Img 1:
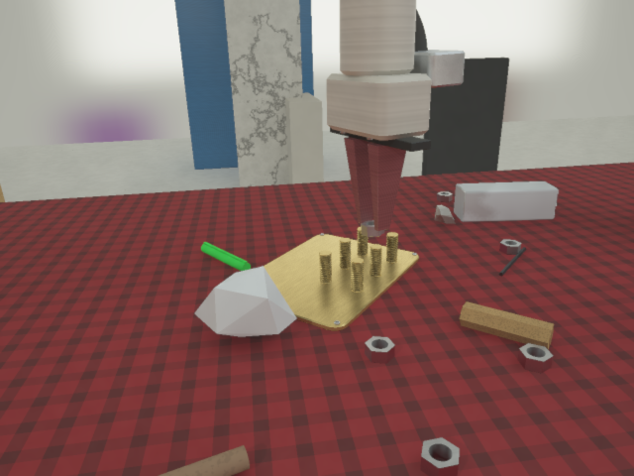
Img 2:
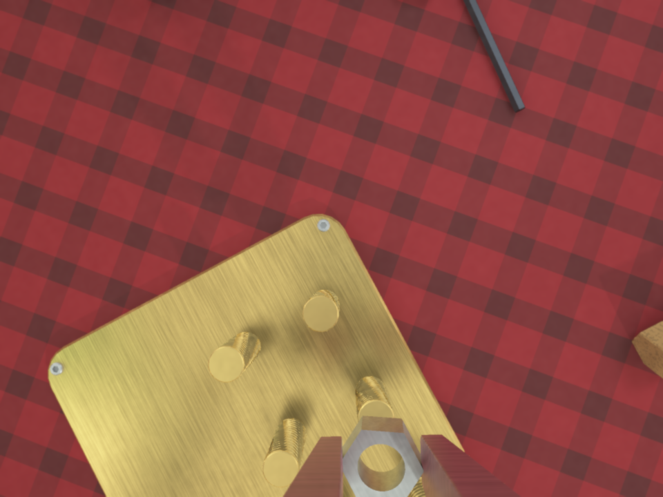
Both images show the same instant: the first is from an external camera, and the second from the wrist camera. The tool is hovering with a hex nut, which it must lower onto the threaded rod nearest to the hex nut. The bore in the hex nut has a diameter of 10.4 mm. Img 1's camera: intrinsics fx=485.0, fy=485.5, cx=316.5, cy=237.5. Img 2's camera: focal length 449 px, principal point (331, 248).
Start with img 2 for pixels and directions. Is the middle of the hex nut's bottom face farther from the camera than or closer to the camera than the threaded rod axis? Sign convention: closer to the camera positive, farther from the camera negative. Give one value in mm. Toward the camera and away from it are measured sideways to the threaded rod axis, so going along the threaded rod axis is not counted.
-3.3
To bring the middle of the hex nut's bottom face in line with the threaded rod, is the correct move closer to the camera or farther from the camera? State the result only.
Closer
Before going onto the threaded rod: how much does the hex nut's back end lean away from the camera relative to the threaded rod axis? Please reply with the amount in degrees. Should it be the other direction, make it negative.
+1
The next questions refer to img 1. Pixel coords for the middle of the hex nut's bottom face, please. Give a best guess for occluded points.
(373, 233)
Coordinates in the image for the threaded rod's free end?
(376, 246)
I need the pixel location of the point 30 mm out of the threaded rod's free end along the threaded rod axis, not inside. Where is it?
(376, 210)
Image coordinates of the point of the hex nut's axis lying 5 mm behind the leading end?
(372, 227)
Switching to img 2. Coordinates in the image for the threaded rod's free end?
(376, 418)
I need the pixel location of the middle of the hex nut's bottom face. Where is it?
(380, 450)
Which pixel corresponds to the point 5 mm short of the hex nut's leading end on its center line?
(381, 460)
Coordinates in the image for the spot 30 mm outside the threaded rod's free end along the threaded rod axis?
(387, 472)
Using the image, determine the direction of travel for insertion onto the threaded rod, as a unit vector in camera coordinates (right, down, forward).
[0.02, 0.03, 1.00]
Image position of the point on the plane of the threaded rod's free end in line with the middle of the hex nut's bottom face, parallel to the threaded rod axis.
(377, 431)
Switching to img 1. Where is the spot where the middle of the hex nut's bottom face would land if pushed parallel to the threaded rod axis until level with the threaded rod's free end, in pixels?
(372, 247)
